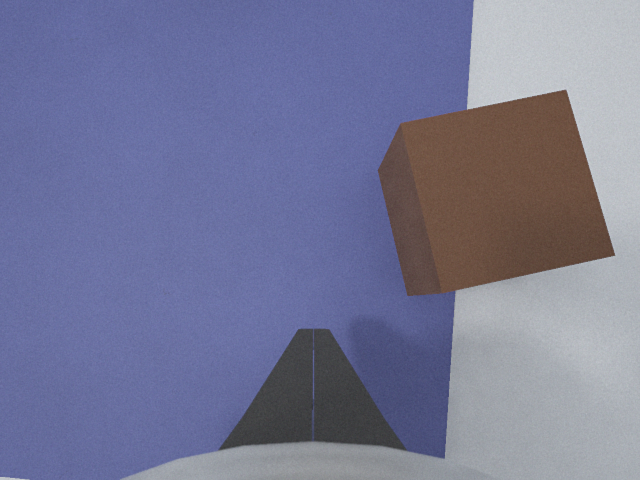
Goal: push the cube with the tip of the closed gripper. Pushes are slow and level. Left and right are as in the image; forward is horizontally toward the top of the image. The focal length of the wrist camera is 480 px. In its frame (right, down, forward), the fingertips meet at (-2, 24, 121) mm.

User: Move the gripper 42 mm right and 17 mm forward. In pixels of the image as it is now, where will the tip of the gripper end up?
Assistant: (475, 270)

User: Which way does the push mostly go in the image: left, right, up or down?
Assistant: right

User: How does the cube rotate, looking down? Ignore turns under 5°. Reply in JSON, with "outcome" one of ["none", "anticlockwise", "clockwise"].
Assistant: {"outcome": "anticlockwise"}
